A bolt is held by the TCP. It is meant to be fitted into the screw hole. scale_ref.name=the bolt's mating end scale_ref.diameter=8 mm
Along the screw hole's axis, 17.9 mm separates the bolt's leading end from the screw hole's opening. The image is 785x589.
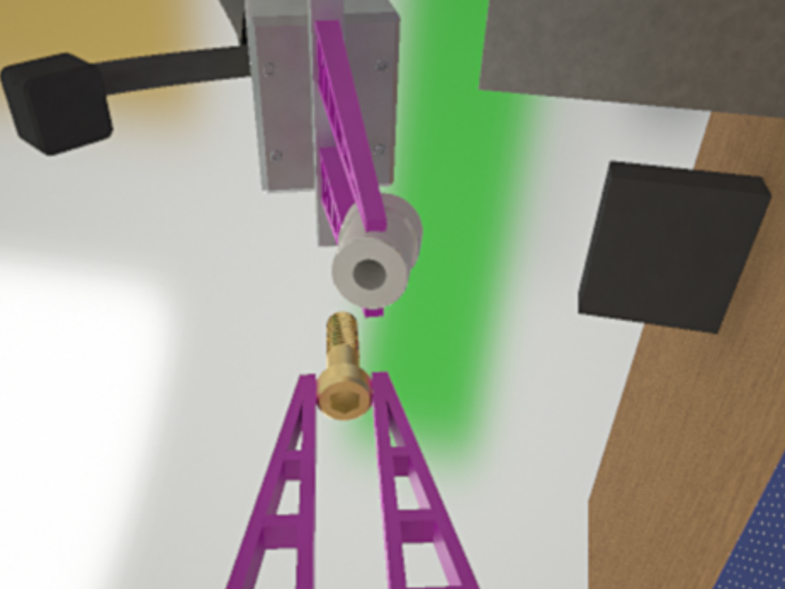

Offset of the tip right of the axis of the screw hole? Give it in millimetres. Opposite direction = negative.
-2.8
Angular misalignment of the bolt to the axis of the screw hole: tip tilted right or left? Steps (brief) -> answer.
Tip at [341, 324]
30 mm back along its center line: [344, 399]
If it were straight, that would be at [318, 393]
The difference has a component of 27.2 px right
At about 4.67 px/mm, that's 27.2 / 4.67 = 5.8 mm
Its back end leans asin(5.8 / 30) = 11° that way, so its tip points left
So: left
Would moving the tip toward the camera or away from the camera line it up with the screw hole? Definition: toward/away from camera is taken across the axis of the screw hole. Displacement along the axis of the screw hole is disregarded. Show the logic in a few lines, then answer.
Tip at [341, 324], screw hole at [369, 274]
Gap along the axis ≈ 17.9 mm
Pushed straight in, it lands at [353, 291]
Its miss has a component of 20.6 px away from the camera
Scale that way ≈ 3.33 px/mm
Offset = 20.6 / 3.33 = 6.2 mm
So: toward
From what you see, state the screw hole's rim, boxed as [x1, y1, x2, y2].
[352, 259, 386, 290]
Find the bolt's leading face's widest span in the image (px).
31
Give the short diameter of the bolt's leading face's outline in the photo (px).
26
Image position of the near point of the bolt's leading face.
[345, 311]
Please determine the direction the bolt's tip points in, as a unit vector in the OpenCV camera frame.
[-0.04, -0.60, 0.80]
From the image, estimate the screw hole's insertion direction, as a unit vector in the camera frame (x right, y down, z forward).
[0.15, -0.55, 0.82]
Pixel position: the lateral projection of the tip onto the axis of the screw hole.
[359, 307]
